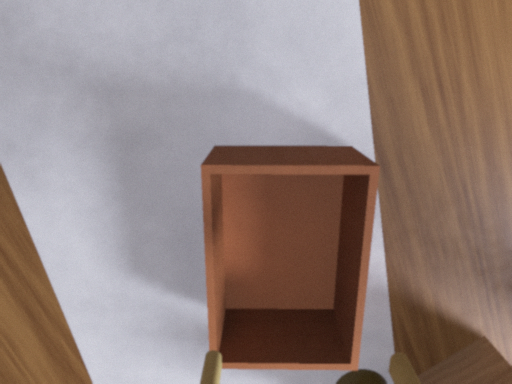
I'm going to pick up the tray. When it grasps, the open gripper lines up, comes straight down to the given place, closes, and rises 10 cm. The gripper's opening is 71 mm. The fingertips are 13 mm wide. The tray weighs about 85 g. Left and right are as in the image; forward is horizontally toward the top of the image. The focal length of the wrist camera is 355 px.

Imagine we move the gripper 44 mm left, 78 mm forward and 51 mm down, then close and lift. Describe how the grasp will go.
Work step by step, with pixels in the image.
Open fingertips: (139, 156) and (281, 157)
Their height above the table: 28 mm
Way in: a finger hits the tray at (297, 165).
Answer: A finger hits the tray on the way in.
